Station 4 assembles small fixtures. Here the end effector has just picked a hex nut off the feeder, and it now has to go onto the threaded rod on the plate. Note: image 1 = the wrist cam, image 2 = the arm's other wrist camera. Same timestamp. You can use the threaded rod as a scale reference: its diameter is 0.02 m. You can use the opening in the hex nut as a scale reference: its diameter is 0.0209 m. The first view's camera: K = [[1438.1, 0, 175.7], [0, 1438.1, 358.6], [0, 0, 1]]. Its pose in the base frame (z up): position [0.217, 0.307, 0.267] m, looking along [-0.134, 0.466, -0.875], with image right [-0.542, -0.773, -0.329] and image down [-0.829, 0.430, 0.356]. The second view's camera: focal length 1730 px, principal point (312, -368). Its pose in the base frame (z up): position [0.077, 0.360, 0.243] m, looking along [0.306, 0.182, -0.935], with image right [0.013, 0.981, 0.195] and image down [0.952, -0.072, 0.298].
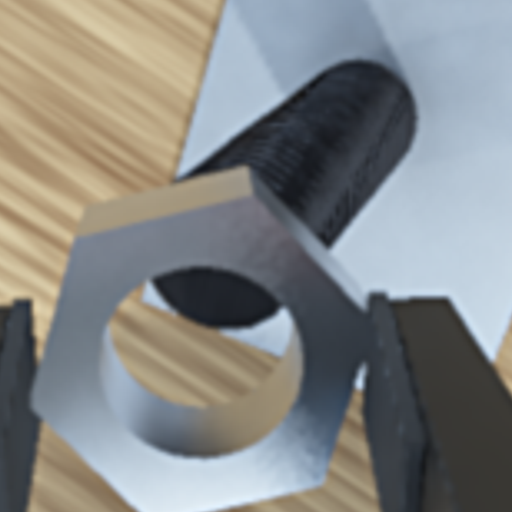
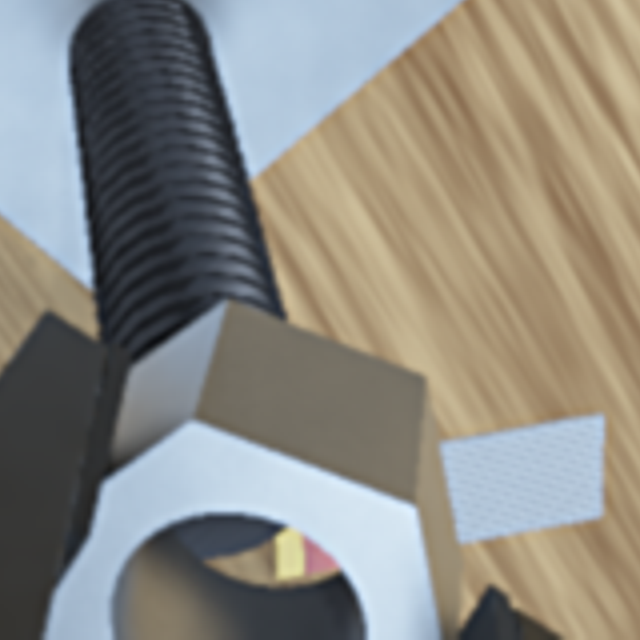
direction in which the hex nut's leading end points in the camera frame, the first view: [0.01, -0.30, 0.95]
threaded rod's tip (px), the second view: (222, 481)
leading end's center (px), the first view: (200, 320)

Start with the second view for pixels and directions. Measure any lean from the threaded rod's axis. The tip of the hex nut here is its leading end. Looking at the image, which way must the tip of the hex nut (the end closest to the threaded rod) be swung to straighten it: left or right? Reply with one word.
left

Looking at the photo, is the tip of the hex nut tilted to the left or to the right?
To the right.
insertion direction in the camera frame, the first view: [0.33, -0.36, 0.87]
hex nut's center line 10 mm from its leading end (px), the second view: (251, 563)

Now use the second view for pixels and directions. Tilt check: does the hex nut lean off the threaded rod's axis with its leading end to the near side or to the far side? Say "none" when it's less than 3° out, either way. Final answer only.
far side

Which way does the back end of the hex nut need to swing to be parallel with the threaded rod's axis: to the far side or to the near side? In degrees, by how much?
9.3° to the far side

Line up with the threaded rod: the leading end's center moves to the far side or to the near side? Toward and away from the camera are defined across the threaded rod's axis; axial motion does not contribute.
far side

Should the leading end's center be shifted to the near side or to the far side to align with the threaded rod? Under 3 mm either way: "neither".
far side
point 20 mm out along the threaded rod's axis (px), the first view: (158, 311)
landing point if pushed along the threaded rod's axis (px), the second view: (257, 433)
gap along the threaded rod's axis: 6.1 mm
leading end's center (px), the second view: (268, 483)
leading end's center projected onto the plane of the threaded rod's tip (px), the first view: (216, 303)
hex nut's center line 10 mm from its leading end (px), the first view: (200, 345)
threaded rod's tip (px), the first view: (216, 255)
